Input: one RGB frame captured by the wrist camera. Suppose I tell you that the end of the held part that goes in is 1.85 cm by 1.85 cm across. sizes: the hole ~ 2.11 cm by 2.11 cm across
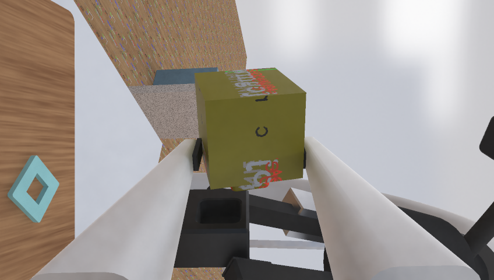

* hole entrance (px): (219, 210)
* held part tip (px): (247, 180)
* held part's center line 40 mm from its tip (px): (245, 102)
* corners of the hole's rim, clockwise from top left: (200, 198), (240, 198), (240, 222), (195, 222)
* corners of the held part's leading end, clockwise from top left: (226, 174), (260, 170), (269, 187), (232, 191)
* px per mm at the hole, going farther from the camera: 1.1
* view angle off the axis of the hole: 57 degrees
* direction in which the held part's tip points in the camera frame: [0.02, 0.92, 0.39]
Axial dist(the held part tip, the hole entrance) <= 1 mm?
no
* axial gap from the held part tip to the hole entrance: 14.6 mm
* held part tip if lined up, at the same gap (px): (218, 184)
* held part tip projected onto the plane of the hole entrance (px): (247, 206)
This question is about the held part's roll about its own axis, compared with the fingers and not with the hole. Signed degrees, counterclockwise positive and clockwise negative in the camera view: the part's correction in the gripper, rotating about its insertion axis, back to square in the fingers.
-12°
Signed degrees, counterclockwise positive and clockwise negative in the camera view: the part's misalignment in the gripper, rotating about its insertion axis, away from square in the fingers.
12°
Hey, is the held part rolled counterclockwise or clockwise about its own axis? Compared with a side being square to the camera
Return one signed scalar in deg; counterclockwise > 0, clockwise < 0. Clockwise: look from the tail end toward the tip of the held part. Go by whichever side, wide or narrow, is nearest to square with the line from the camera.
11
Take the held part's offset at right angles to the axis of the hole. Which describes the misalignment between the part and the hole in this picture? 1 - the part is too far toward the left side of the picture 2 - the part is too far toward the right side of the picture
2
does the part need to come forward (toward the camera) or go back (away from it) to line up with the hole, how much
forward, 2.6 mm
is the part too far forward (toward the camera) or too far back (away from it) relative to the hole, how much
too far back, 2.6 mm
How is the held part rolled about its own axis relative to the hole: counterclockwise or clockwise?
counterclockwise
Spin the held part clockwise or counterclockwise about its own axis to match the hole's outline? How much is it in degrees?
clockwise, 12 degrees
